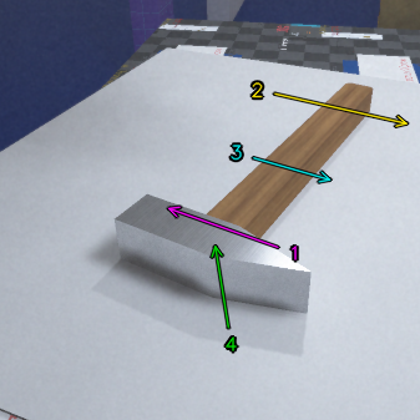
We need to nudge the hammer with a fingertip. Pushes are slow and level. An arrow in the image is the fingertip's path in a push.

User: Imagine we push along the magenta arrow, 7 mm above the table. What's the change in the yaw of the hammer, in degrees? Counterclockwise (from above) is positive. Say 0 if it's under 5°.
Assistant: 58
